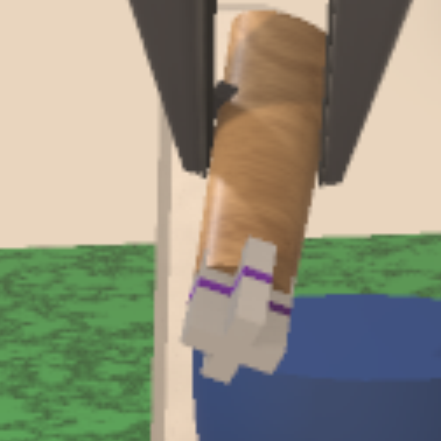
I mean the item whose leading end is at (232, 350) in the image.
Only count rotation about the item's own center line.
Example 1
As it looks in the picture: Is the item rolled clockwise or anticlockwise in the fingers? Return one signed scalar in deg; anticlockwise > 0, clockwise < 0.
-20.3

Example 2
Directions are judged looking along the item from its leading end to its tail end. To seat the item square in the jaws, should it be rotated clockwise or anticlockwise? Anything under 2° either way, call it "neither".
Anticlockwise
